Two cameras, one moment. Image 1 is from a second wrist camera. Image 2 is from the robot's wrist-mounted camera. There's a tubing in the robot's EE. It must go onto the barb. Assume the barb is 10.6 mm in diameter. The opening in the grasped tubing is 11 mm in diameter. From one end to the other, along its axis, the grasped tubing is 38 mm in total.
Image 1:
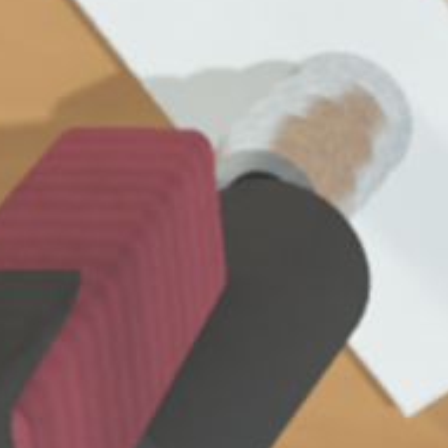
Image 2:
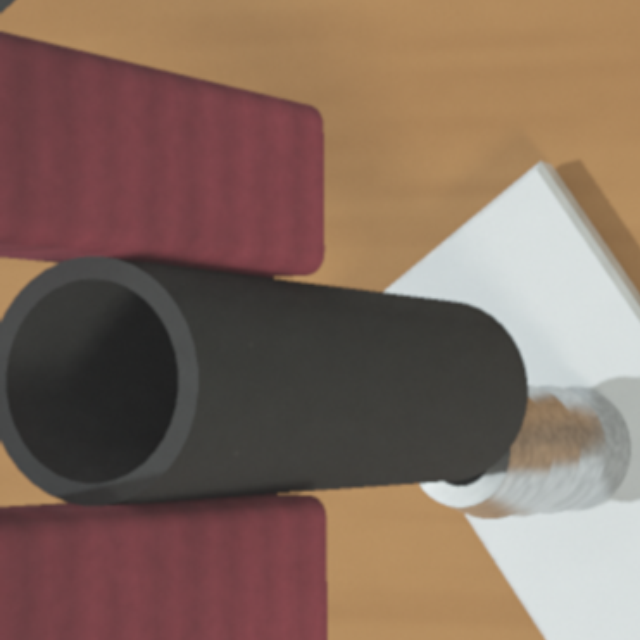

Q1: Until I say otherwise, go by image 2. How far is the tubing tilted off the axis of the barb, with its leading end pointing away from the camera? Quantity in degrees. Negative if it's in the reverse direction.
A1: -1

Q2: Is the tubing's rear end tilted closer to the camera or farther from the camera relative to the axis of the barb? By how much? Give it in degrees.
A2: 1° farther

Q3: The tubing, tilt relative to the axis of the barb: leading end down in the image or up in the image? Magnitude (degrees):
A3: 1° up

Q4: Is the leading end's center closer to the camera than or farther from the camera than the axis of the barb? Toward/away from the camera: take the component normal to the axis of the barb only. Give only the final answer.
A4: farther

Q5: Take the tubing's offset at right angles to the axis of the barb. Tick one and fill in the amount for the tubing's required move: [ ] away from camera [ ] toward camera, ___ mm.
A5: Toward camera, 0.9 mm
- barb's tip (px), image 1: (261, 207)
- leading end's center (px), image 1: (277, 270)
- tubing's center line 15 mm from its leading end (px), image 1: (207, 353)
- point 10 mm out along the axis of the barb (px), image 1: (213, 259)
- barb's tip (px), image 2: (459, 451)
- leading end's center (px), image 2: (448, 391)
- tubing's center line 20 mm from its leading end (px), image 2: (288, 386)
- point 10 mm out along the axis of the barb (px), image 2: (388, 452)
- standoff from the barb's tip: 0.0003 m
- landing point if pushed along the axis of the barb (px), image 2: (450, 391)
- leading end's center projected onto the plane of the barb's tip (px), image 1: (278, 269)

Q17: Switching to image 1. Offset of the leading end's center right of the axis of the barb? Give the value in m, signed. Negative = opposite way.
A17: 0.0008

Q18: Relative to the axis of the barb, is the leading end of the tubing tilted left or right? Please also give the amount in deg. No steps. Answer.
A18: 1° left
